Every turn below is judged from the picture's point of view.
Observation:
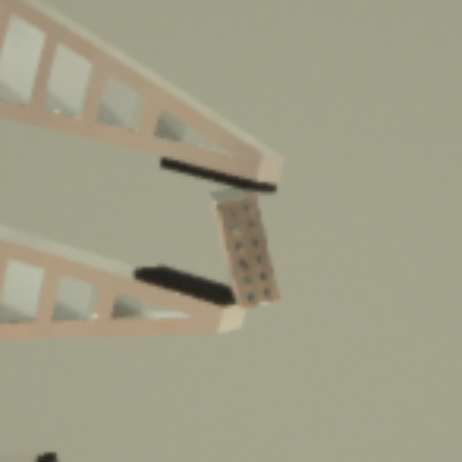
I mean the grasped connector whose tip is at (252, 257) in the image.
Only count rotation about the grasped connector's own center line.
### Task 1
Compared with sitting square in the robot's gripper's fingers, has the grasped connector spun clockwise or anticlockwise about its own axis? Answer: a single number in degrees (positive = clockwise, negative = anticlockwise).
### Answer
-27.0

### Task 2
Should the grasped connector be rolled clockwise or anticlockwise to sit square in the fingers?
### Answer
Clockwise

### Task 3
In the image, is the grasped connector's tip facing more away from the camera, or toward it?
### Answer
Toward
